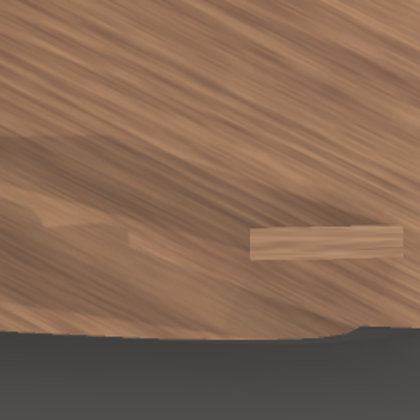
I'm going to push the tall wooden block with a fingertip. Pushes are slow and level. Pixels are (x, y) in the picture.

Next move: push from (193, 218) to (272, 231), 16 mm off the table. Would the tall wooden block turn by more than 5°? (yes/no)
no
